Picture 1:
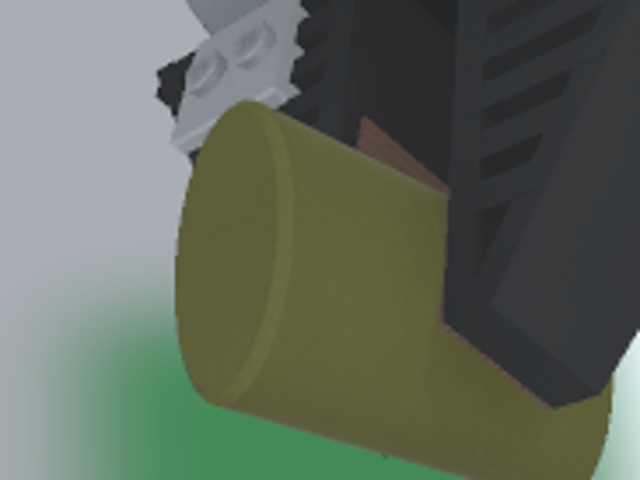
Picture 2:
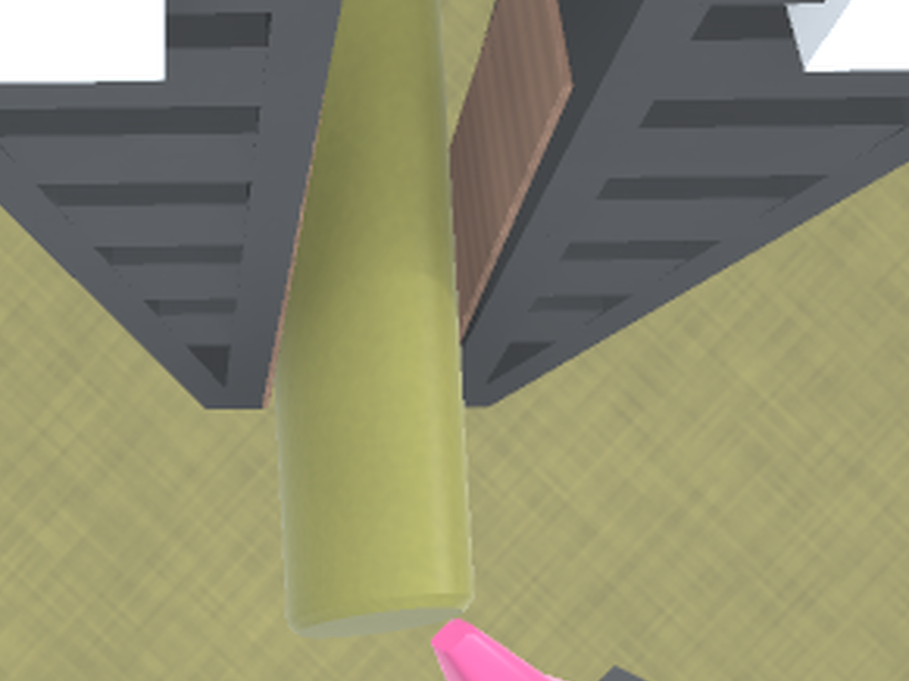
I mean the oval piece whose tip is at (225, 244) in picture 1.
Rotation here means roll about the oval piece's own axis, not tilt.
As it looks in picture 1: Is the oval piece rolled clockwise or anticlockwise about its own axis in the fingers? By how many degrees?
7 deg clockwise
